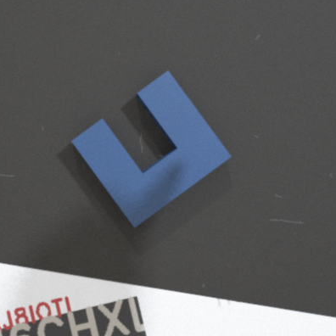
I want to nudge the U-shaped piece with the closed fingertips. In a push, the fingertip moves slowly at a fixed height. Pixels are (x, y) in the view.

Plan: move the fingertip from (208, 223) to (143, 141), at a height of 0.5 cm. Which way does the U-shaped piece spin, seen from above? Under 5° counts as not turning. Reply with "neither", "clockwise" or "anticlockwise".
neither
